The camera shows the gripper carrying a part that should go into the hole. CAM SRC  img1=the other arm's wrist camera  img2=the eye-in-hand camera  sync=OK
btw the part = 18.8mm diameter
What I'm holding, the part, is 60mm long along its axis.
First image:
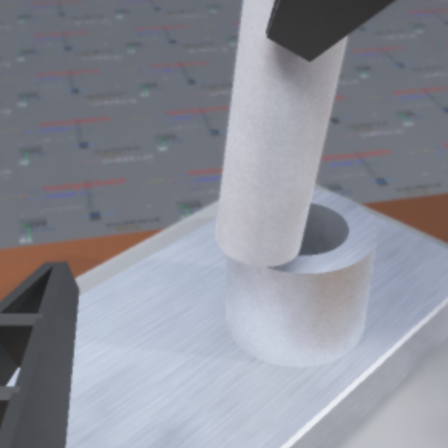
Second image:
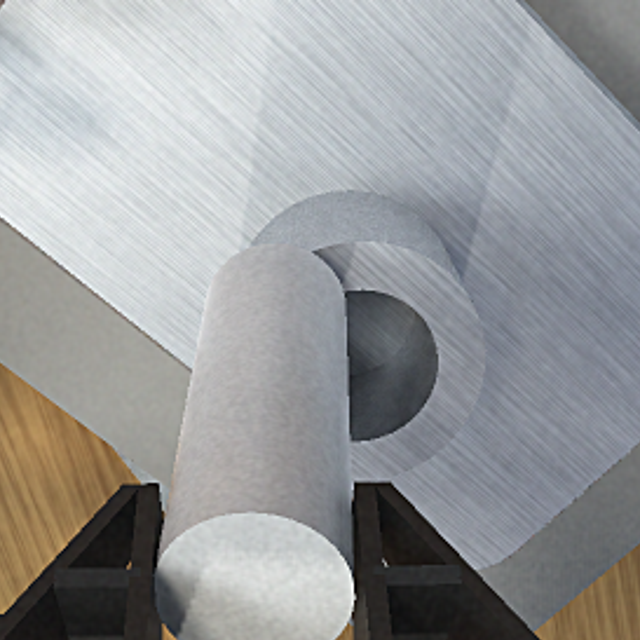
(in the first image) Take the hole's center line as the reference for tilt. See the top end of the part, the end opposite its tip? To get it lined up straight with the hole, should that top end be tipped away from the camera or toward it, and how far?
Away from the camera, 3 degrees.

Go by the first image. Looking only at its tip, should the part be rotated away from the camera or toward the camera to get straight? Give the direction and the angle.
Toward the camera, 3°

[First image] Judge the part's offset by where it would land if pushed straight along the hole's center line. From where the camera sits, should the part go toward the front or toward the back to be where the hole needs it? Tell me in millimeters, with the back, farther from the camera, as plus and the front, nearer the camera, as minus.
+12.1 mm

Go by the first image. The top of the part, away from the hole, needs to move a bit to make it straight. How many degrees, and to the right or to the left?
7° to the left

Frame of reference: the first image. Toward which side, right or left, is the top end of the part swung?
right

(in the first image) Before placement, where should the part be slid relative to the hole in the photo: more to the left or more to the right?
It should be slid more to the right.
